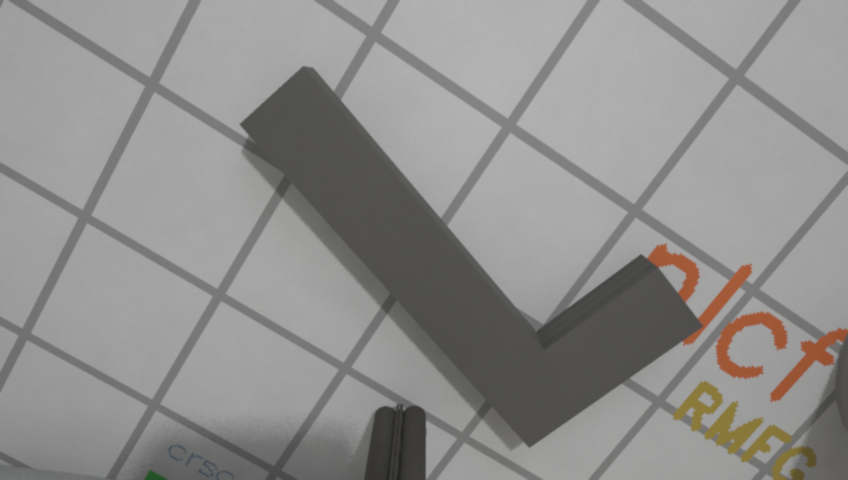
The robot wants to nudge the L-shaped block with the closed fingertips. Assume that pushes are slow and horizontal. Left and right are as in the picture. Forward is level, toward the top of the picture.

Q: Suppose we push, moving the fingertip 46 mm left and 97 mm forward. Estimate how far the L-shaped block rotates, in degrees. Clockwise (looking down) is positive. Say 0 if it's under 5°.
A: 0

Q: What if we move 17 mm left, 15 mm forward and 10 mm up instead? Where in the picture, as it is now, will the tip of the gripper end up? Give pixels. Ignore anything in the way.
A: (329, 387)

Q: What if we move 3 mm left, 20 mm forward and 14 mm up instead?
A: (383, 380)

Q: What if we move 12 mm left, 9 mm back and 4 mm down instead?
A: (358, 441)
